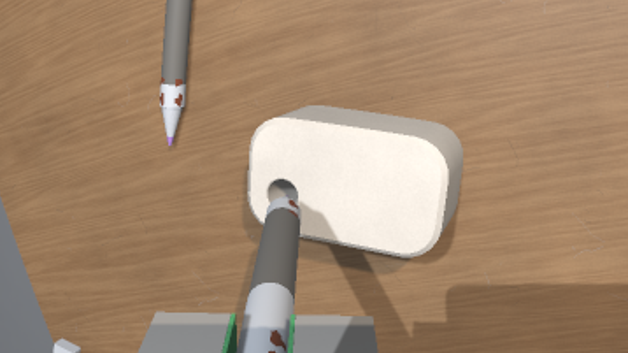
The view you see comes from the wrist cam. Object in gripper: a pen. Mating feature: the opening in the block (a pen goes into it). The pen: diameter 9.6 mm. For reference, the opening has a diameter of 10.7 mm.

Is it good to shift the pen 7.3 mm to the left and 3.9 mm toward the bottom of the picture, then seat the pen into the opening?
Not yet. Swing the pen's rear end 20 deg to the left and 2 deg toward the top of the picture, pivoting on its leading end. Then make that move, and push it straight in.

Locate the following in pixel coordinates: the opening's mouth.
(281, 195)

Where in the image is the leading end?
(286, 196)

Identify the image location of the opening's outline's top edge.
(281, 179)

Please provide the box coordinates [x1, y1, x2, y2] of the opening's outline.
[266, 179, 297, 211]

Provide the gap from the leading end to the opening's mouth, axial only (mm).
13.7 mm

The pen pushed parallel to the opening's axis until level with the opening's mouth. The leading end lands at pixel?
(303, 185)

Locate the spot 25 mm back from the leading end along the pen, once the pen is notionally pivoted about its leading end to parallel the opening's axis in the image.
(250, 220)

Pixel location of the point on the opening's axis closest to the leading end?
(264, 207)
